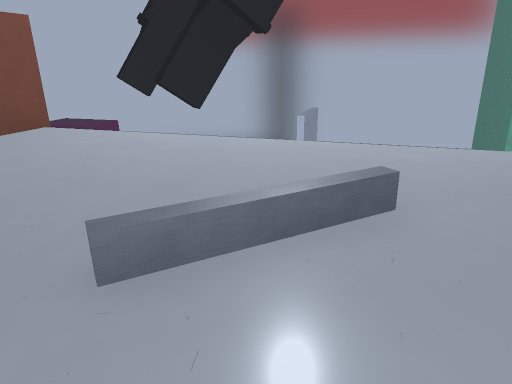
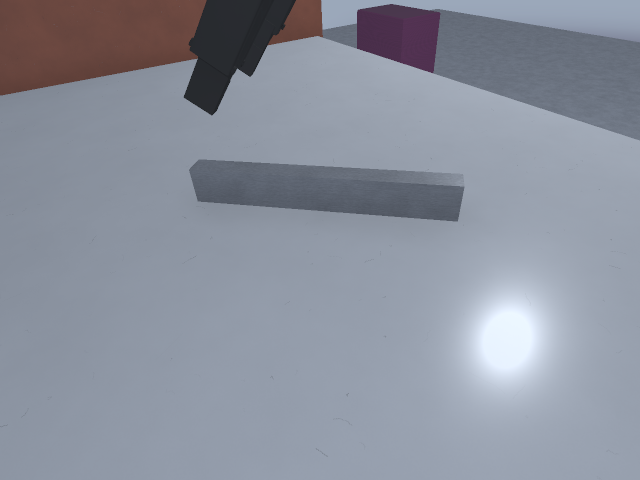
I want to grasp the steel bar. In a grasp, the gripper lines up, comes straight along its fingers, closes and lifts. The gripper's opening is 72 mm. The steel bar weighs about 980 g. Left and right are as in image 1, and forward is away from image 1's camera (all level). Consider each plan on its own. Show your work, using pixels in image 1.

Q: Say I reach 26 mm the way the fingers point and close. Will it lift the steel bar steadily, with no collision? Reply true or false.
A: Open fingertips: (113, 126) and (144, 148)
Their height above the table: 77 mm
Way in: clear.
Between the pads: nothing. They close 49 mm short of it.
Answer: false

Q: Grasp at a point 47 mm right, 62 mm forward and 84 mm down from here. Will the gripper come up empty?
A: Open fingertips: (228, 187) and (276, 216)
Their height above the table: 14 mm
Way in: a finger hits the steel bar at (311, 189).
Answer: Yes

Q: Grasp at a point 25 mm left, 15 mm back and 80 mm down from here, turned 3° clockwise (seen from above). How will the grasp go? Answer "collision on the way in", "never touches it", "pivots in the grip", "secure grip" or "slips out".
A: Open fingertips: (107, 222) and (124, 279)
Their height above the table: 18 mm
Way in: clear.
The fingers overlap it by 23 mm from their tips.
Width at the pads: 19 mm
Once gripped, the pads press on it head-on.
Weight: about 980 g
Center of mass: (268, 214)
That's more twist than the pads can resist.
Answer: pivots in the grip

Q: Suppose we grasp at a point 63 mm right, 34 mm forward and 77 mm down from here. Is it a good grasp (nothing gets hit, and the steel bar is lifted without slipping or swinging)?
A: Open fingertips: (247, 190) and (306, 224)
Their height above the table: 21 mm
Way in: clear.
The fingers overlap it by 20 mm from their tips.
Width at the pads: 19 mm
Once gripped, the pads press on it head-on.
Weight: about 980 g
Center of mass: (268, 214)
The pads can hold that.
Answer: Yes.

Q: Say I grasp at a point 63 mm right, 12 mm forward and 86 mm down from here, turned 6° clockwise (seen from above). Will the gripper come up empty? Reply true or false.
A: Open fingertips: (251, 212) and (305, 259)
Their height above the table: 12 mm
Way in: clear.
The fingers overlap it by 30 mm from their tips.
Width at the pads: 18 mm
Once gripped, the pads press on it head-on.
Weight: about 980 g
Center of mass: (268, 214)
The pads can hold that.
Answer: false
